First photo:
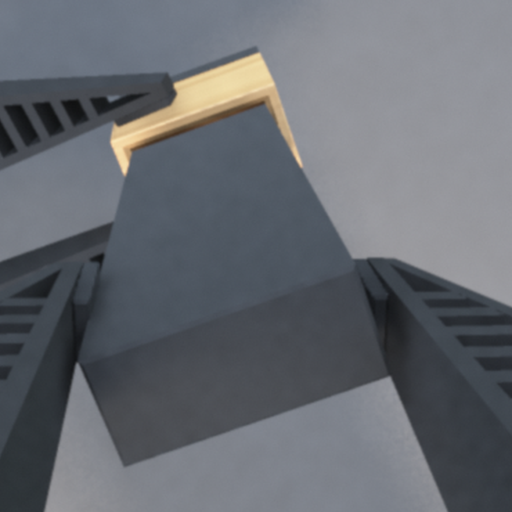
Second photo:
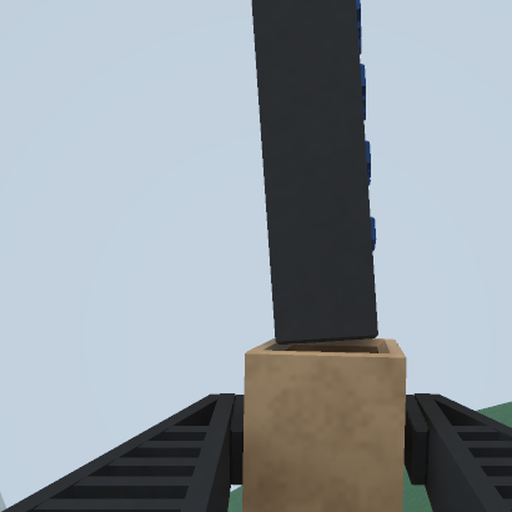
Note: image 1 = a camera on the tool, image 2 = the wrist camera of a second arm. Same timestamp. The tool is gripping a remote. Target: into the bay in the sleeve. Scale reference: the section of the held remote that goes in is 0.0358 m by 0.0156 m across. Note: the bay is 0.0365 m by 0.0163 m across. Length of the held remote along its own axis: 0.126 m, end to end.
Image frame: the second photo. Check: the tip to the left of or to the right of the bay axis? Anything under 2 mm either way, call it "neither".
neither
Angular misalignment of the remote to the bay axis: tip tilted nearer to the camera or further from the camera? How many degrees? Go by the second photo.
1° nearer
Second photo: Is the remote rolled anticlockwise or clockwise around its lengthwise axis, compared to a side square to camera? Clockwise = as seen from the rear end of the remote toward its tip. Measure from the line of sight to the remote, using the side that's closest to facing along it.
Clockwise
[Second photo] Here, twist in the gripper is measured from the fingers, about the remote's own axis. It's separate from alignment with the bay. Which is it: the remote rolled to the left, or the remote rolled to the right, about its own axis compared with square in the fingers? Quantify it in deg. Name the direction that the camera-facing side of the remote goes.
20° right
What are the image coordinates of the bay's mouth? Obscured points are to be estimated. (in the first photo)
(207, 155)
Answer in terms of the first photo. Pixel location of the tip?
(208, 156)
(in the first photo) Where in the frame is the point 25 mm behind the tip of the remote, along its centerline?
(211, 178)
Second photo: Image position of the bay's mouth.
(331, 344)
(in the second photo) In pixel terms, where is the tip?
(331, 337)
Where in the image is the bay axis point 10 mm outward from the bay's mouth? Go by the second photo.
(332, 285)
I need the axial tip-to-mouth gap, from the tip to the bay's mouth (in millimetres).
1.1
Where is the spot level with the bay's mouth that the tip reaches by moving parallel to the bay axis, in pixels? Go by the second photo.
(331, 343)
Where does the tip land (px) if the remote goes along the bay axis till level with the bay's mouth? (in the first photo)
(208, 154)
